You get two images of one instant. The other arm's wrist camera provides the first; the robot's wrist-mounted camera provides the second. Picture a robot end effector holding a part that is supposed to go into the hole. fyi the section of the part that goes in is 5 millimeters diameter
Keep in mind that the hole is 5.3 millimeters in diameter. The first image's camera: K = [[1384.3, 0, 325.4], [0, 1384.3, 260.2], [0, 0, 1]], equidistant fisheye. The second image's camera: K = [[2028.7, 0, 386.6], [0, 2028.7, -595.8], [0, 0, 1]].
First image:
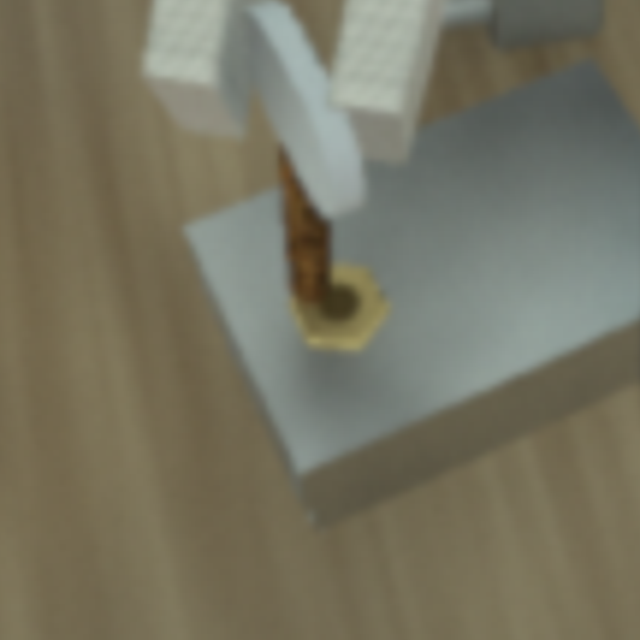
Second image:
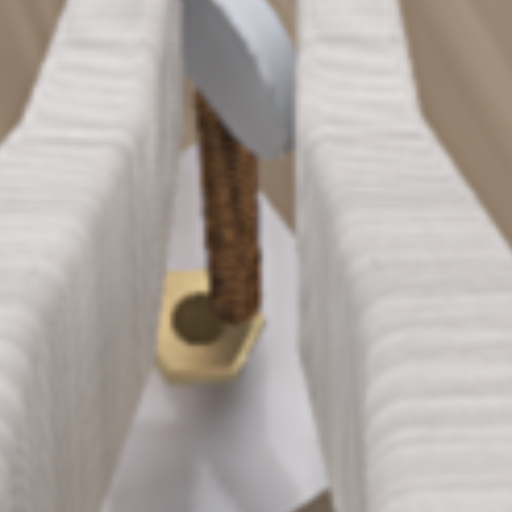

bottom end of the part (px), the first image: x=309, y=287
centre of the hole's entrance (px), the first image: x=338, y=302
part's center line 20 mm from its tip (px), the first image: x=305, y=197
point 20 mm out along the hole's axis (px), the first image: x=326, y=214
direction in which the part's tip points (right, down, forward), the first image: [0.01, 0.47, 0.88]
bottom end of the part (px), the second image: x=236, y=301
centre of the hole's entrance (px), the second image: x=199, y=318
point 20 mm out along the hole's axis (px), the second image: x=204, y=181
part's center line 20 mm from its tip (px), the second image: x=228, y=161
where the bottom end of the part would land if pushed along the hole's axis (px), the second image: x=235, y=319
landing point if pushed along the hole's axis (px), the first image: x=311, y=298
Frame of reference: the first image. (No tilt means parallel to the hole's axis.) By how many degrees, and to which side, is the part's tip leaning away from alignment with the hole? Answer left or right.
3 degrees, left
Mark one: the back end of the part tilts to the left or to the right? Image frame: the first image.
right
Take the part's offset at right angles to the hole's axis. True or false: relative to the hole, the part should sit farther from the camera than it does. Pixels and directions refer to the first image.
False
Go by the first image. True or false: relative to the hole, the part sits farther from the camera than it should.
True
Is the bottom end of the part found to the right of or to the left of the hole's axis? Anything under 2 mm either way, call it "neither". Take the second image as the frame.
right
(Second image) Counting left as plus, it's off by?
-3.2 mm
